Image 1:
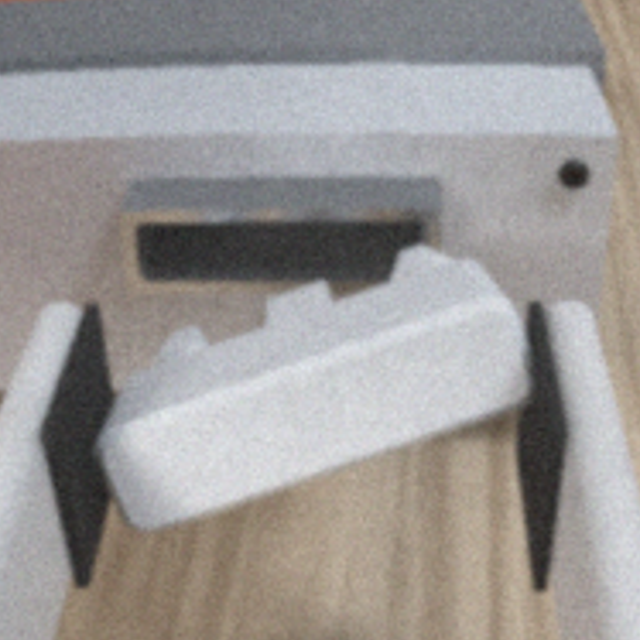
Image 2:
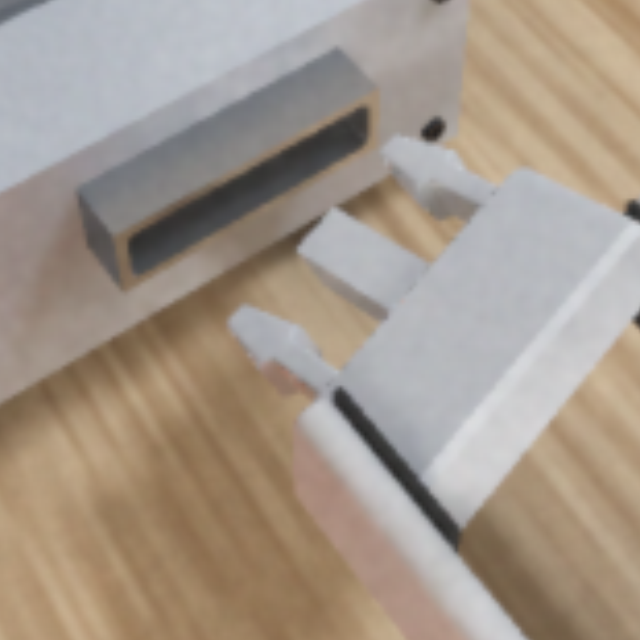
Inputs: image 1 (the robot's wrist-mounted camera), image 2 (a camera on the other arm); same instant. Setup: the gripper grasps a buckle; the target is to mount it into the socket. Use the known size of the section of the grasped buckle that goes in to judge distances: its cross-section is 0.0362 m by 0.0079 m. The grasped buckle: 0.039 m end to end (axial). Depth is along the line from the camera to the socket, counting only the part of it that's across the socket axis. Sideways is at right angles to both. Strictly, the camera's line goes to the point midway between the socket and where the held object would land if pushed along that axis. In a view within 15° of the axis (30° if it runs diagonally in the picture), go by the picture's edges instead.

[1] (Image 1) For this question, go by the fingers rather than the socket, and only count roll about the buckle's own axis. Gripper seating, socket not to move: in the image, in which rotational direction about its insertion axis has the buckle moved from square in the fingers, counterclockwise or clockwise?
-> Counterclockwise
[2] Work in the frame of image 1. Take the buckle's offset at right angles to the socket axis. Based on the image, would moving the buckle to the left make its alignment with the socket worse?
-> No
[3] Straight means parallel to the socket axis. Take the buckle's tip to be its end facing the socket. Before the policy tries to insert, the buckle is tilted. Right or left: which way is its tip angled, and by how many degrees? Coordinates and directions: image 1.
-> Left, 2 degrees
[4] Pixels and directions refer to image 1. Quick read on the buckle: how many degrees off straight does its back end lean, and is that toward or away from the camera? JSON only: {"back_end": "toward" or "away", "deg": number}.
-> {"back_end": "toward", "deg": 20}
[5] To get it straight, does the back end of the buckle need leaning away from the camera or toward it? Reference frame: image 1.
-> Away from the camera
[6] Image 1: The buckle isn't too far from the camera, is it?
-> Yes, it is.
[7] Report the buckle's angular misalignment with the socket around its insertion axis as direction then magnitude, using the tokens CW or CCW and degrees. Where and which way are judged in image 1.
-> CCW 18
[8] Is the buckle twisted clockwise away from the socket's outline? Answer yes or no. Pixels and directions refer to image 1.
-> No
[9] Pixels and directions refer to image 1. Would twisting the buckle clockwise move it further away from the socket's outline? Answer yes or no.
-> No
